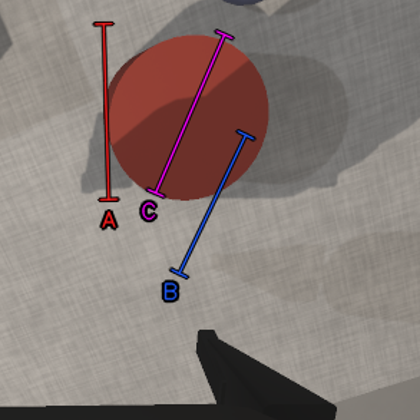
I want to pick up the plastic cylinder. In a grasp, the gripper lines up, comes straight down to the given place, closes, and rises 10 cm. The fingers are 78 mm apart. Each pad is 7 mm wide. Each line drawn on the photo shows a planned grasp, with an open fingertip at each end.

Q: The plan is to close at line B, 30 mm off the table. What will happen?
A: A finger hits the plastic cylinder on the way in.
